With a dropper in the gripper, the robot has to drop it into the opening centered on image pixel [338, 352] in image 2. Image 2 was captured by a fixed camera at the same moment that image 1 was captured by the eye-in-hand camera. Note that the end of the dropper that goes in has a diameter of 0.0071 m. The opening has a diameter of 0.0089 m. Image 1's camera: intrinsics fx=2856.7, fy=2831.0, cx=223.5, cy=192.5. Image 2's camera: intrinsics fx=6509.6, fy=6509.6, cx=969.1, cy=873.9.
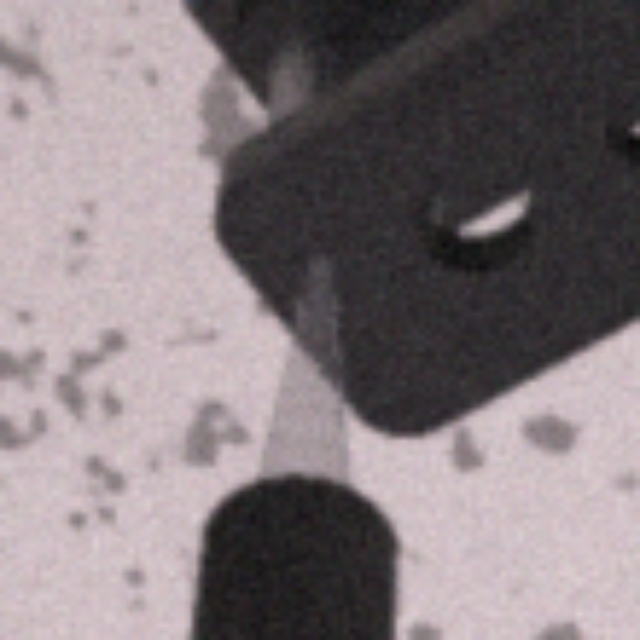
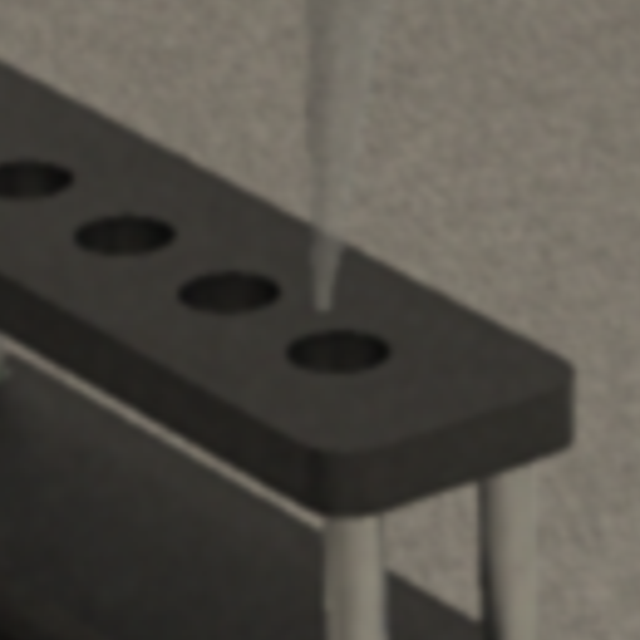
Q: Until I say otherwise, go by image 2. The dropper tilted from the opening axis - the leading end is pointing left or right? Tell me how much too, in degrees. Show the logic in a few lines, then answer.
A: Leading end at x=321, y=307
20 mm back along its center line: x=340, y=77
If it were straight, that would be at x=312, y=75
The difference has a component of 27.7 px right
At about 12.69 px/mm, that's 27.7 / 12.69 = 2.2 mm
Its back end leans asin(2.2 / 20) = 6° that way, so its leading end points left
So: 6° left

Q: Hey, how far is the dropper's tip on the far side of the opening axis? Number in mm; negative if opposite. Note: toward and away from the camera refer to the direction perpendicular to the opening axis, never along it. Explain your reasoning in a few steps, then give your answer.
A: Image 2: leading end at x=321, y=307, opening at x=338, y=352
Image 1: leading end at x=320, y=263, opening at x=476, y=220
Let g be the gap along the axis, d the offset away from image 2's camera, and s the offset to the right in image 2
s ≈ -1.2 mm
In image 2 it looks 3.7 mm out along the axis: 0.91 g + 0.41 d = 3.7
In image 1 it looks -11.1 mm across the axis (right is positive): 1.0 d - 0.08 s = -11.1
Solving: g = 9.1 mm, d = -11.2 mm
So: -11.2
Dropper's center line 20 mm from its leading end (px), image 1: x=307, y=442
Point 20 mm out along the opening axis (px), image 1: x=483, y=362
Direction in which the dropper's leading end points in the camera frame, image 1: [0.07, -0.56, 0.82]
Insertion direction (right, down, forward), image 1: [0.05, -0.47, 0.88]
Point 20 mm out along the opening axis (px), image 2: x=330, y=127
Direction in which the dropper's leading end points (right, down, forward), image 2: [-0.13, 0.86, 0.49]
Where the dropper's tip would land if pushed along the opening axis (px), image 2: x=324, y=409
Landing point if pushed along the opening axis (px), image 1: x=323, y=203
